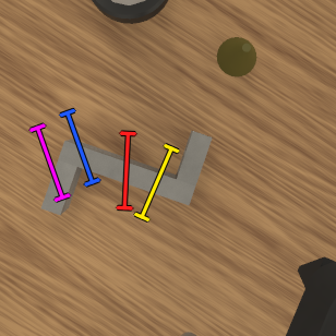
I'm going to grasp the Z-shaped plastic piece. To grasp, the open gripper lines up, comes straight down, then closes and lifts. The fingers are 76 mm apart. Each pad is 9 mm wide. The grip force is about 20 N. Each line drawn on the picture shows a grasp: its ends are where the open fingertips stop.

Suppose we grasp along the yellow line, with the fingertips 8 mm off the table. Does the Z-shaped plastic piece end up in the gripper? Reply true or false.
true
